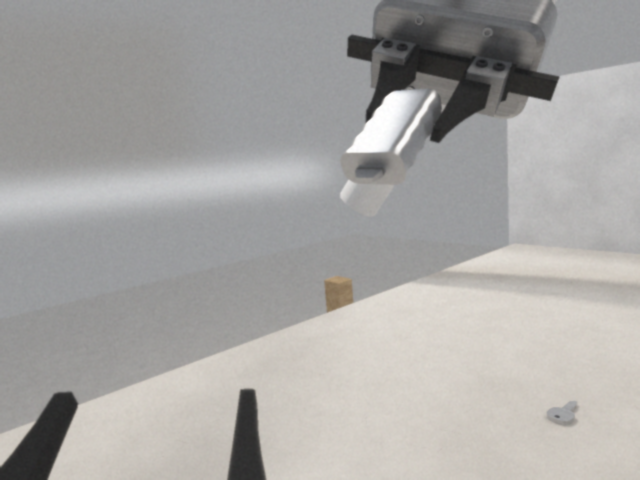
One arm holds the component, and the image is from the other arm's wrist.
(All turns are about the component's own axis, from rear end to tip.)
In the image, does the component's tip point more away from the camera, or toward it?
toward
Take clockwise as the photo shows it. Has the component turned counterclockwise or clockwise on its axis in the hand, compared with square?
counterclockwise
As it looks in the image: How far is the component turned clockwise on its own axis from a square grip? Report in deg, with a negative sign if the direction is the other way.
-17
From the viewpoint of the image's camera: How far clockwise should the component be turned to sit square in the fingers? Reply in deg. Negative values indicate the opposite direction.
17
